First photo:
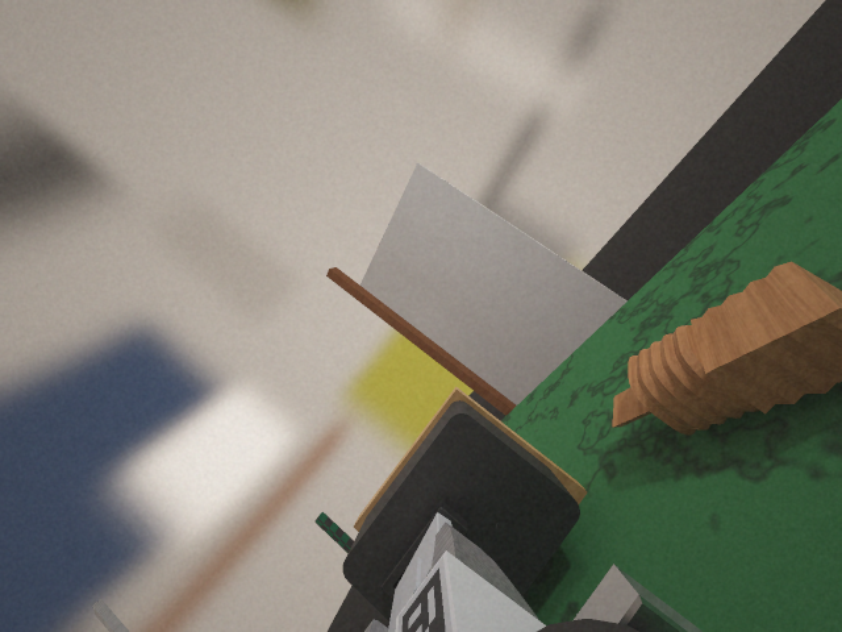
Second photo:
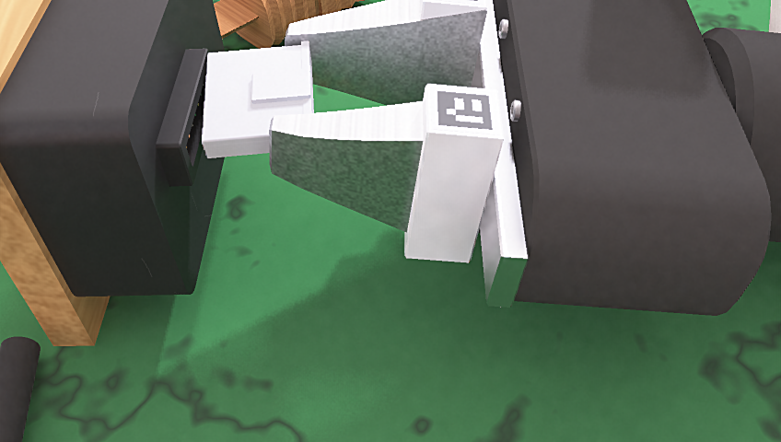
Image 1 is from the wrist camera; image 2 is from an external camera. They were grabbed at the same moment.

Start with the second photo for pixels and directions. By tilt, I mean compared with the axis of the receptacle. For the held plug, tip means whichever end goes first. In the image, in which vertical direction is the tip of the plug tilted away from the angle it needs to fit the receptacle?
Down
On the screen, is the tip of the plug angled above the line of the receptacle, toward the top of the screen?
No
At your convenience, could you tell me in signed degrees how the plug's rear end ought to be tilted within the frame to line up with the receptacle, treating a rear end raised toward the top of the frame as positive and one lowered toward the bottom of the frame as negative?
-3°
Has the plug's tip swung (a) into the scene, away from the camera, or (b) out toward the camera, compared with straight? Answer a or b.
b
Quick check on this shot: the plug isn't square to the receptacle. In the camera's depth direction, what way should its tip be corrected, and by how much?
Away from the camera, 4°
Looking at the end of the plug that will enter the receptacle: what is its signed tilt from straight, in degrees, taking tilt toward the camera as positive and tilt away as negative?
4°
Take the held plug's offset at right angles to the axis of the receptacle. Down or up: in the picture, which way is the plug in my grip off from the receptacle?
up
